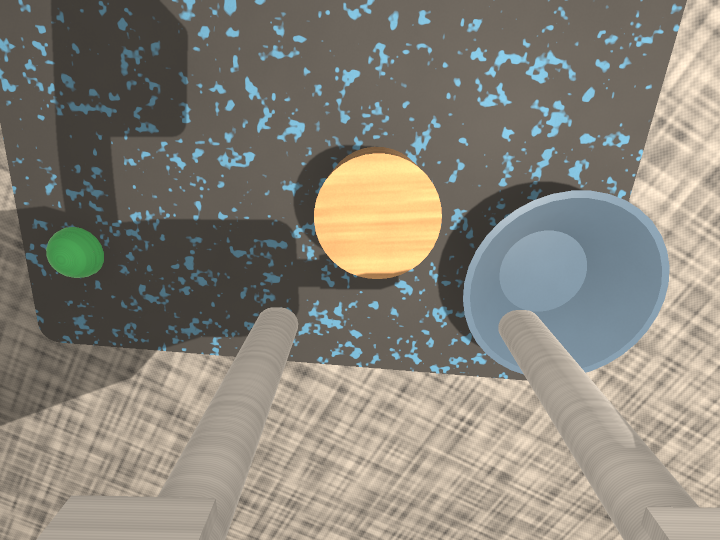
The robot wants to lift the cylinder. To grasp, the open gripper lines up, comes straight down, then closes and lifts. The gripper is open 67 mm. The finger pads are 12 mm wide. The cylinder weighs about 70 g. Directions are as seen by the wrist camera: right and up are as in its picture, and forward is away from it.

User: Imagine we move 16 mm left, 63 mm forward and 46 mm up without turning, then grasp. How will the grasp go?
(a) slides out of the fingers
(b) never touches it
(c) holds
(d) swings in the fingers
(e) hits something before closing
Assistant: e
